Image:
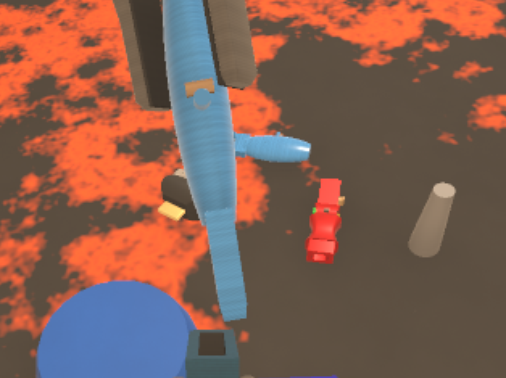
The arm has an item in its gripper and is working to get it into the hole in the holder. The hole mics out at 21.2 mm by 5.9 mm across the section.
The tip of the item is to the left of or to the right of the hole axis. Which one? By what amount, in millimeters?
Right, 5 mm
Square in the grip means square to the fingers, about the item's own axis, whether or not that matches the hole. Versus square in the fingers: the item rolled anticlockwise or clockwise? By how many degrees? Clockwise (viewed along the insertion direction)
Anticlockwise, 28.4°
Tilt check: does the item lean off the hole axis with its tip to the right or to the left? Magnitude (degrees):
Right, 7.6°
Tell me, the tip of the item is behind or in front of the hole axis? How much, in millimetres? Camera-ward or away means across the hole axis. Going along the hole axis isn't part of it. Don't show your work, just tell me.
0 mm
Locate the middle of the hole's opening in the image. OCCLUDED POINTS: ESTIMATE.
(211, 342)
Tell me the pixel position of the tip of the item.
(232, 311)
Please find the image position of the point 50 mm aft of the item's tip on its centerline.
(197, 85)
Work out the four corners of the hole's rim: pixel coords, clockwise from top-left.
(199, 332), (223, 331), (226, 355), (198, 355)
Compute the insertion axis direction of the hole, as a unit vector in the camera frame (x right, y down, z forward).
[0.03, 0.99, 0.14]
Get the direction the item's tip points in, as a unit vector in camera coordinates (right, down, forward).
[0.17, 0.98, 0.13]
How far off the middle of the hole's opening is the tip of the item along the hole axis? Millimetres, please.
7 mm
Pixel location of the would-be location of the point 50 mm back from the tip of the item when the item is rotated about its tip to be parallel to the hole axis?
(228, 81)
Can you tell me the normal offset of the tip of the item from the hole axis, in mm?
5 mm
